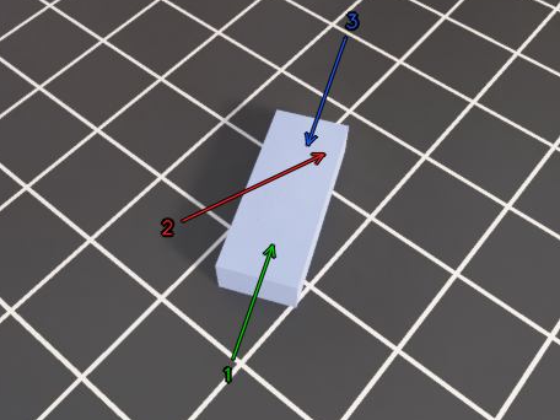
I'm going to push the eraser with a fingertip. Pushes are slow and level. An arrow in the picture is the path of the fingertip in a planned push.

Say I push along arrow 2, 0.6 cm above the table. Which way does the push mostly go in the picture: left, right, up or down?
right

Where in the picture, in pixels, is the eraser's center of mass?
(286, 203)

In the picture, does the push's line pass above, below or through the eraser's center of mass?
Above it

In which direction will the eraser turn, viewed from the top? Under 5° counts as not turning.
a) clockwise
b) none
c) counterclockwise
a
